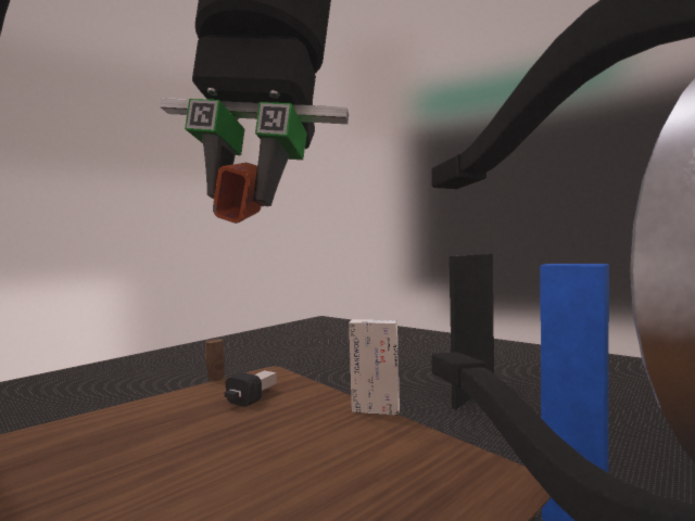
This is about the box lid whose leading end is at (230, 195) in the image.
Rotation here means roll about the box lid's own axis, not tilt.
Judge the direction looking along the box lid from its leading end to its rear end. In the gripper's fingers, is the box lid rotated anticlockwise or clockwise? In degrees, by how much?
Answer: clockwise, 13°
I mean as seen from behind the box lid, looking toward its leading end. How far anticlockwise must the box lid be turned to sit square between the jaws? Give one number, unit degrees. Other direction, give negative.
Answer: -13
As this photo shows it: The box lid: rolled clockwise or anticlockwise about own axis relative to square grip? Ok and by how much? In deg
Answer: clockwise, 13°
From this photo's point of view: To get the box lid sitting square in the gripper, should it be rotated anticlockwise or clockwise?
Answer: anticlockwise
